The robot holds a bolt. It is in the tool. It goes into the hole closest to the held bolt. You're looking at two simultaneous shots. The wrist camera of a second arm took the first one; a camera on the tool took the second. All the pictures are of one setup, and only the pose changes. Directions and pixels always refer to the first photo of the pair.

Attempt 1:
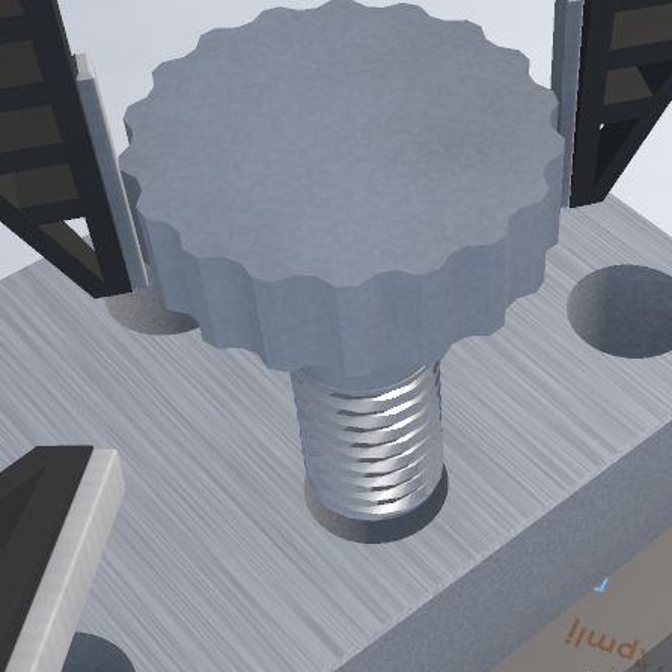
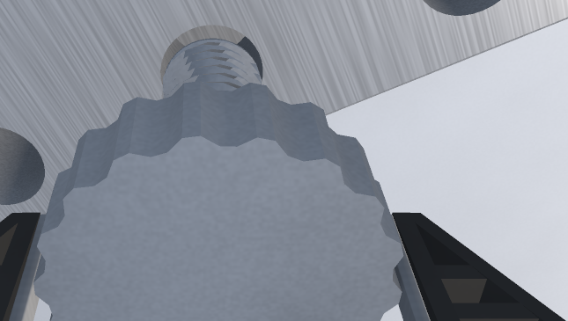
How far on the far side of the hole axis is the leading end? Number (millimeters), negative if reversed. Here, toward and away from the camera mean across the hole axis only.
0
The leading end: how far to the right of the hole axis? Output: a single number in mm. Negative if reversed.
0
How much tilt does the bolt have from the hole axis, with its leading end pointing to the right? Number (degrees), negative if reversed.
0
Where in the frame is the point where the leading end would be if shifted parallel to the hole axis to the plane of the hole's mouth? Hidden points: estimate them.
(376, 484)

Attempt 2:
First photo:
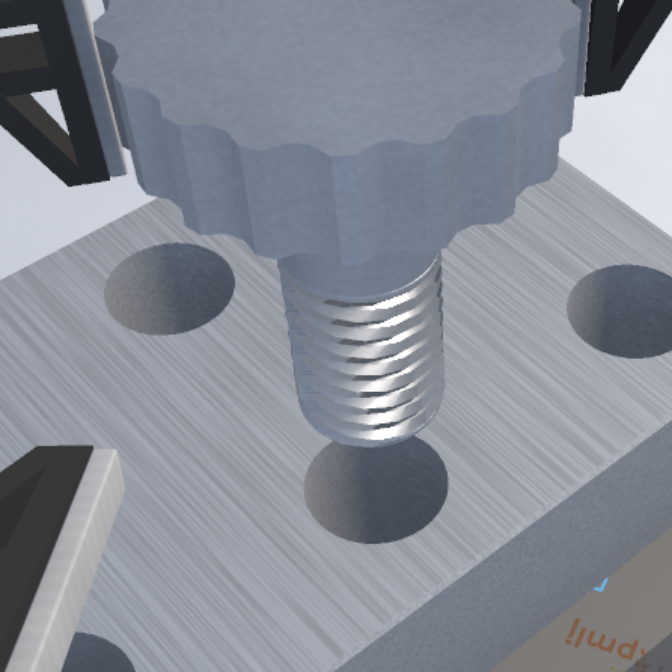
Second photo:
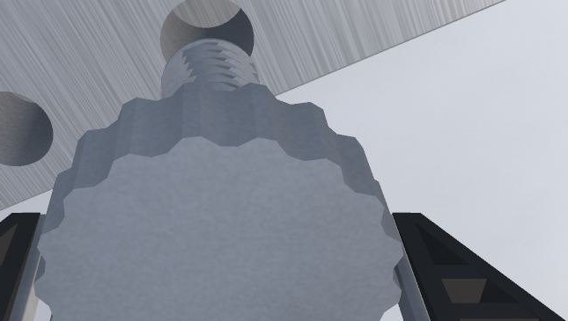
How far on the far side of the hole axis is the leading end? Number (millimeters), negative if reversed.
0
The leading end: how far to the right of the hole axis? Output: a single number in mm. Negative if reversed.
0
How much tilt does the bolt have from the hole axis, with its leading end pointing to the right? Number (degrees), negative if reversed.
0
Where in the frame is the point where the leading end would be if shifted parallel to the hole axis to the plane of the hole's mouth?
(379, 483)
